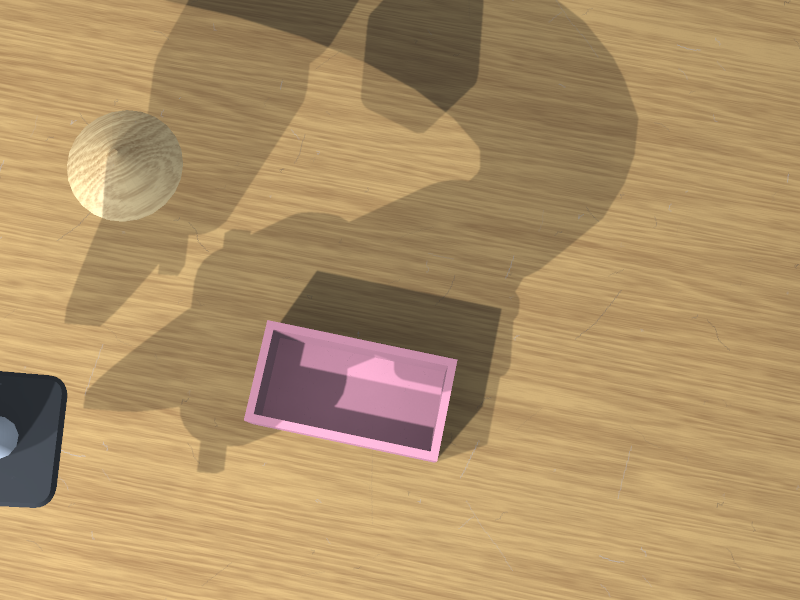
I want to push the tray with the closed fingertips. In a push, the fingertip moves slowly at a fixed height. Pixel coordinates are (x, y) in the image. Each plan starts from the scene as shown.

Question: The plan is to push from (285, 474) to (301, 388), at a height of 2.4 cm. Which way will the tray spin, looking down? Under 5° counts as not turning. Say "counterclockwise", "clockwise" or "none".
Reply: clockwise

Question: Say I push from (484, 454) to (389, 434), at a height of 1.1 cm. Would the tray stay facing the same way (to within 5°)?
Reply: No

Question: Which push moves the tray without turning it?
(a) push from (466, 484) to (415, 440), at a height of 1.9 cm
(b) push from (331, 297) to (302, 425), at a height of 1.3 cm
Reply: (a)

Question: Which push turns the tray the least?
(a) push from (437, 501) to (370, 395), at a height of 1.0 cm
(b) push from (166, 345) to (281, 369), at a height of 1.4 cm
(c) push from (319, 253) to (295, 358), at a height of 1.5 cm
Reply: (b)
